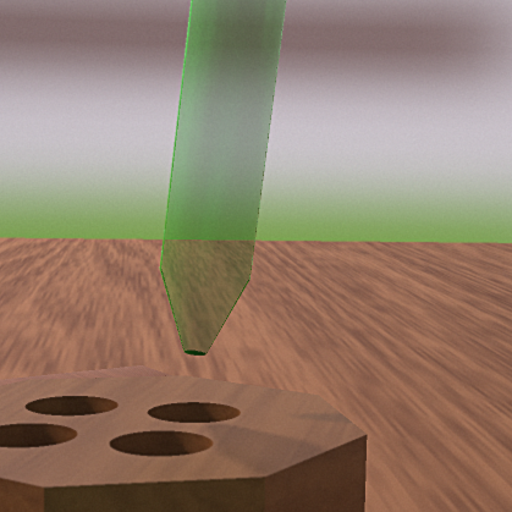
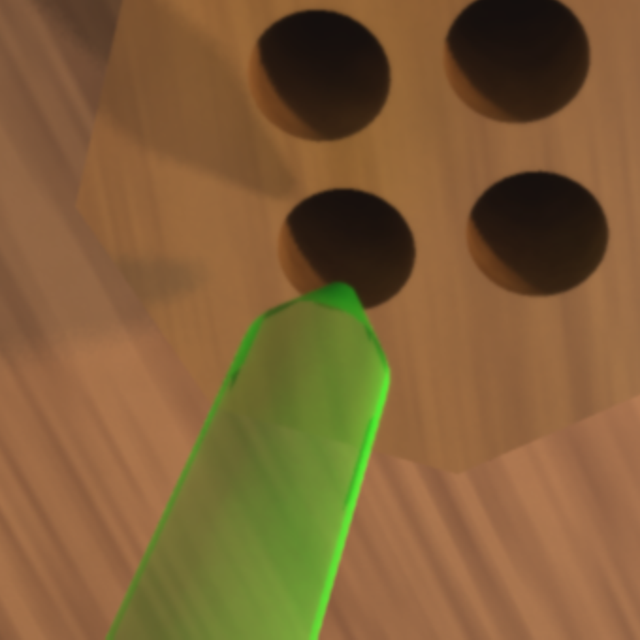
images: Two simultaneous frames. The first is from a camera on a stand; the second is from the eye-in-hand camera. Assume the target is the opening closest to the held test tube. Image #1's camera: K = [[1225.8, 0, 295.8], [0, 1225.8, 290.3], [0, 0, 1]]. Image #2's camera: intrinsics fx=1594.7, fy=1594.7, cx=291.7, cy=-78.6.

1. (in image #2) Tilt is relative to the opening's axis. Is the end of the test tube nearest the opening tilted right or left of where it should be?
right
